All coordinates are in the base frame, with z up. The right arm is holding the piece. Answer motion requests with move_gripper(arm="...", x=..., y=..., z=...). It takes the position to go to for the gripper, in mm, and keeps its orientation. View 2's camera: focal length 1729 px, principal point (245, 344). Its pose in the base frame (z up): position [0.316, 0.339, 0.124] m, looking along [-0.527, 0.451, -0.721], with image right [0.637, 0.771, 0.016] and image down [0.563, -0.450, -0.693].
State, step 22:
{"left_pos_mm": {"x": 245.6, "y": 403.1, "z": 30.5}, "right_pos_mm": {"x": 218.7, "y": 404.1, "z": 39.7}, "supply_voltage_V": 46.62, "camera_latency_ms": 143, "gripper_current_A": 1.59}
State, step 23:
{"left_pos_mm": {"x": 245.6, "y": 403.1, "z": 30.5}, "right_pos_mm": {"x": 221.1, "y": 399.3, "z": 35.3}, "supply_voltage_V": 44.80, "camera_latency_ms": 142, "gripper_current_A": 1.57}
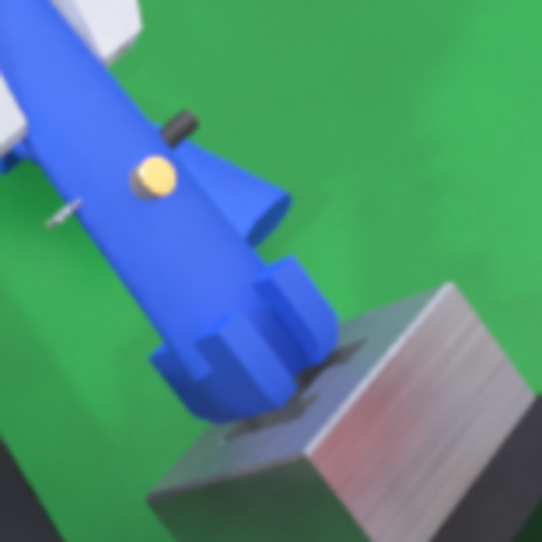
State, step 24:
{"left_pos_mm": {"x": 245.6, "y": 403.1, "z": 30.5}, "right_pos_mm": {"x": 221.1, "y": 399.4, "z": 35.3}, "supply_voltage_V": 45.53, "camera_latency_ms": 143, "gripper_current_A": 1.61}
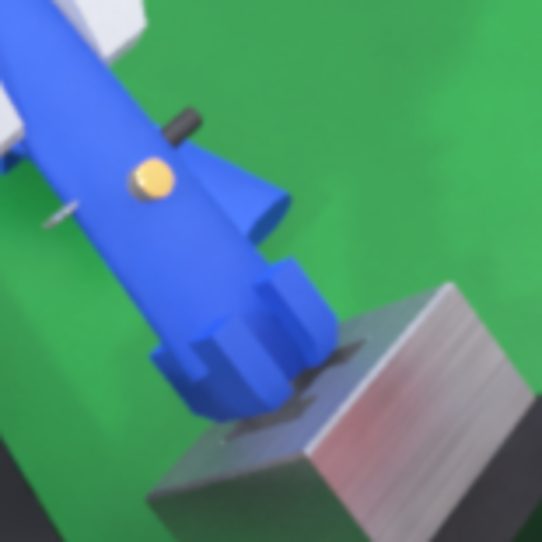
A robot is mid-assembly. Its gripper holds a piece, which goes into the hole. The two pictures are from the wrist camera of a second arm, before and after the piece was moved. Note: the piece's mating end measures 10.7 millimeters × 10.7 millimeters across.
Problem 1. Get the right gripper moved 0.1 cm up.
move_gripper(arm="right", x=221.1, y=399.4, z=36.3)
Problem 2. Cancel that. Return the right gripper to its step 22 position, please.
move_gripper(arm="right", x=218.7, y=404.1, z=39.7)
